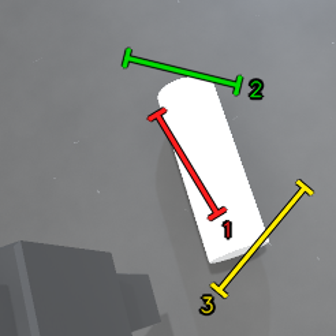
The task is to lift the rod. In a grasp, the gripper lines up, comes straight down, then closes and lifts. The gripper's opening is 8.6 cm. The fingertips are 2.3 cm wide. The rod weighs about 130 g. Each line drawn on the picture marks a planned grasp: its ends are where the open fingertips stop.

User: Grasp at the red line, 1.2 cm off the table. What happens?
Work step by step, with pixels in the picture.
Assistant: Open fingertips: (157, 114) and (217, 213)
Way in: a finger hits the rod at (219, 201).
Answer: A finger hits the rod on the way in.
